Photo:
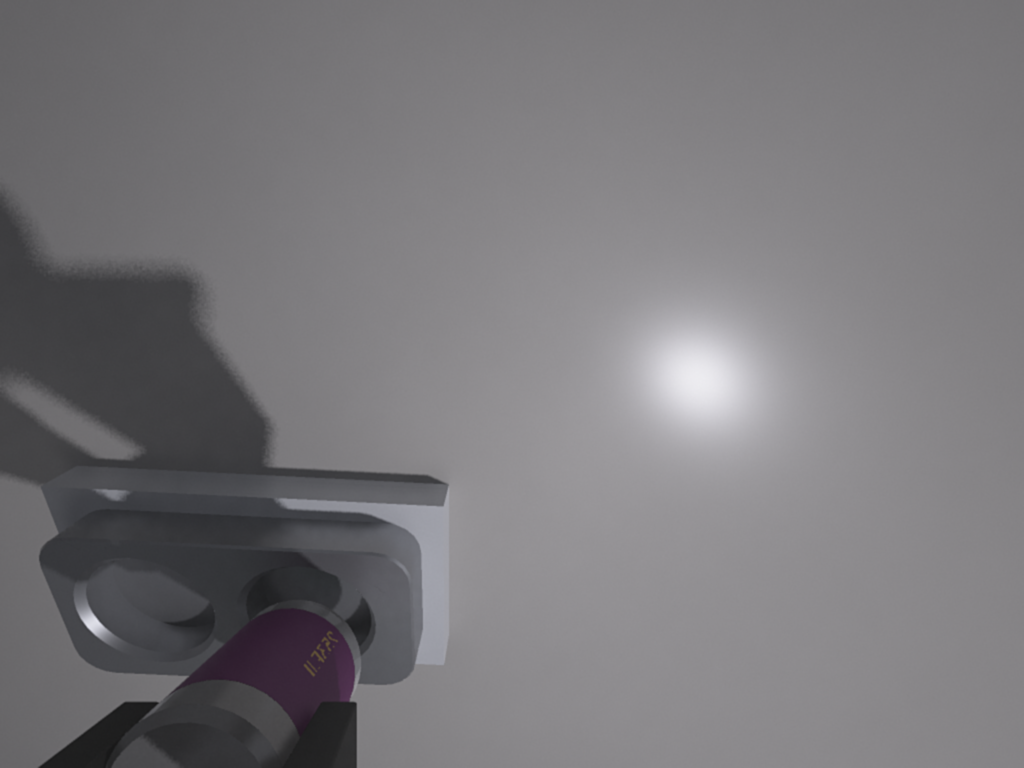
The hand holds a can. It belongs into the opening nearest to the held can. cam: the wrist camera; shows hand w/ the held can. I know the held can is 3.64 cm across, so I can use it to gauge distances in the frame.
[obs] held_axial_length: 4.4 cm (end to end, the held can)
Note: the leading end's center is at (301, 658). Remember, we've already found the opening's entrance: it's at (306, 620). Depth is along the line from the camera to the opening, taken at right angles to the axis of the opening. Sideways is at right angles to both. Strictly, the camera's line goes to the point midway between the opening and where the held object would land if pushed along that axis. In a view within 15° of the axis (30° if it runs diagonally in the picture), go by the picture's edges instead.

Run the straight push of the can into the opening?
No. Swing the can's rear end 9° to the right and 19° further from the camera, pivoting on its leading end. Shift the can 3.6 mm to the left and 5.9 mm nearer to the camera. Then guide it straight in.
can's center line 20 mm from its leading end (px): (261, 710)
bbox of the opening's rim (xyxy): [242, 571, 369, 664]
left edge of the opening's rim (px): (245, 597)
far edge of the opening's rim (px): (287, 659)
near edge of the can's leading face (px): (328, 610)
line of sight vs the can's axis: 39°
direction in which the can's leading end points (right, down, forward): [0.00, 0.00, 1.00]
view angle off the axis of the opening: 53°
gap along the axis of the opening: 6.9 mm
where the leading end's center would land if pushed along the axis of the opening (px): (311, 637)
